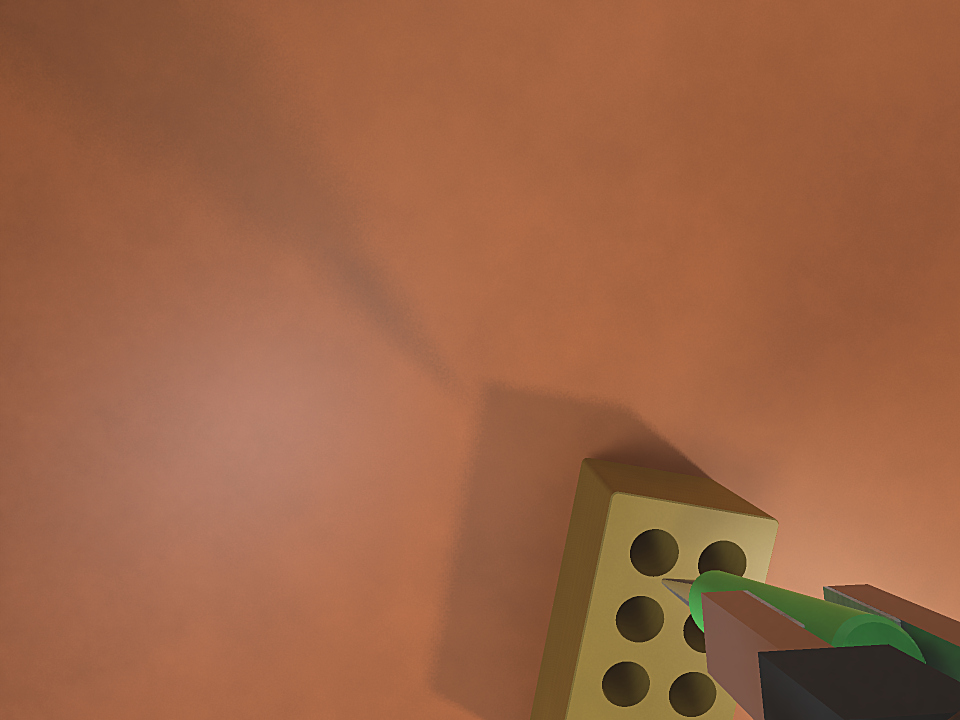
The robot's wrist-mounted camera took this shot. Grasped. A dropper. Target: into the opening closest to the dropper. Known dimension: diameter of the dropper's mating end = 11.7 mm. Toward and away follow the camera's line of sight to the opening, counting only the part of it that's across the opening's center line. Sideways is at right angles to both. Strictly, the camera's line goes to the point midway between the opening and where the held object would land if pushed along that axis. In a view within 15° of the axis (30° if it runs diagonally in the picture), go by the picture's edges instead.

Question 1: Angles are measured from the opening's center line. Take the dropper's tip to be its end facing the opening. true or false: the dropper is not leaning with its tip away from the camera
false
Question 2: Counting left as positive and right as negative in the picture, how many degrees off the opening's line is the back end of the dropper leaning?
-14°
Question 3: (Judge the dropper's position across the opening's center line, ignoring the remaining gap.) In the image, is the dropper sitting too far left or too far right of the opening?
Left
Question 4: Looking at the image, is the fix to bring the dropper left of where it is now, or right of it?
The fix is to bring it right.
